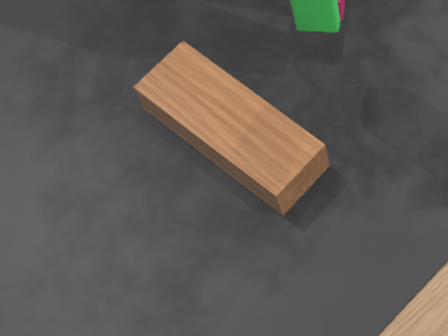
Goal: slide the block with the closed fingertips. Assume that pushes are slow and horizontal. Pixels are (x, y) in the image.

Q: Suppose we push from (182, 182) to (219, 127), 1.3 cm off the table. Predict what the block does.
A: It slides, and turns clockwise by about 10° (seen from above).
